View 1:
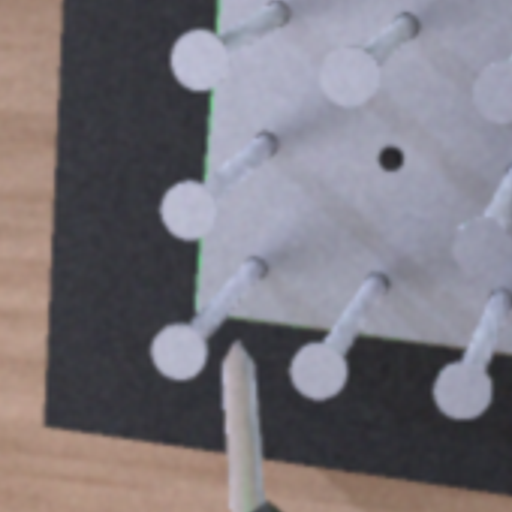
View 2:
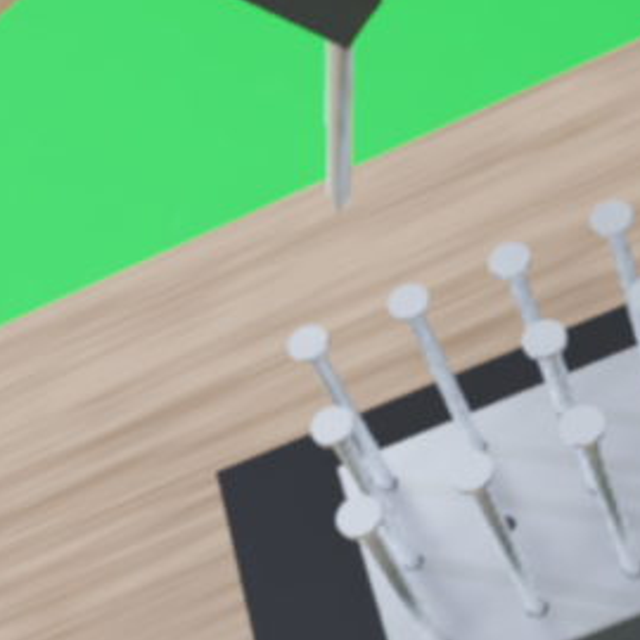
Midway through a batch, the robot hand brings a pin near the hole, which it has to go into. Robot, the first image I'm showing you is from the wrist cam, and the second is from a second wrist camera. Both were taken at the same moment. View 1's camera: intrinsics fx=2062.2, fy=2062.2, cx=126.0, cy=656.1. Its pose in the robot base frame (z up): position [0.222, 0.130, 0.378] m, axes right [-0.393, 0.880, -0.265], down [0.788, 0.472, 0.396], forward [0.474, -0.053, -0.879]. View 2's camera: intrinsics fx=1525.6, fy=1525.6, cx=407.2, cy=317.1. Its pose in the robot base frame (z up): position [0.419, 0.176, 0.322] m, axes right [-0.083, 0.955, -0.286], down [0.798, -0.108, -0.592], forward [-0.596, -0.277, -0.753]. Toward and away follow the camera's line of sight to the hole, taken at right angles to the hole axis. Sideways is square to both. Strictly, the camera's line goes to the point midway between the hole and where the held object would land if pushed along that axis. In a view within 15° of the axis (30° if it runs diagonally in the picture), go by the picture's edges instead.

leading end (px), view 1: (236, 343)
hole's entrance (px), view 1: (391, 158)
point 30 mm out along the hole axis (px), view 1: (354, 203)
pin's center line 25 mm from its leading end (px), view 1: (246, 486)
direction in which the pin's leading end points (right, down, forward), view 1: [0.00, -0.63, 0.78]
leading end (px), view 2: (338, 210)
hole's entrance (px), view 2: (506, 524)
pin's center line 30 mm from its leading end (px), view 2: (339, 64)
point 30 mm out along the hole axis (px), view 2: (461, 432)
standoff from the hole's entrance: 88.0 mm
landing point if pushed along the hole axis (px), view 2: (501, 538)
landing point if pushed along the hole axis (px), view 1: (377, 174)
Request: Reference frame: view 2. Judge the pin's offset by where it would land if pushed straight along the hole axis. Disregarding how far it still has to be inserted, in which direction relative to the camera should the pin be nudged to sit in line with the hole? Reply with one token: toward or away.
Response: away
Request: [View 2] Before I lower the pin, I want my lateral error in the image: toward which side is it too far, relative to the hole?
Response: The left.
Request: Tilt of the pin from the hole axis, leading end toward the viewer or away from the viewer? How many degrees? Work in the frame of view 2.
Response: away, 15.6°
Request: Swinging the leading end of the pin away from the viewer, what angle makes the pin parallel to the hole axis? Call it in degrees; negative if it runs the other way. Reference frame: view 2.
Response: -15.6
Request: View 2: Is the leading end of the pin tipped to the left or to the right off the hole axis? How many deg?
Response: left, 14.2°
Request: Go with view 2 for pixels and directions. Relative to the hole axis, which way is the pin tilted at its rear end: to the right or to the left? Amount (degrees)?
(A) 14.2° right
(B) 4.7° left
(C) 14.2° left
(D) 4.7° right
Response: A
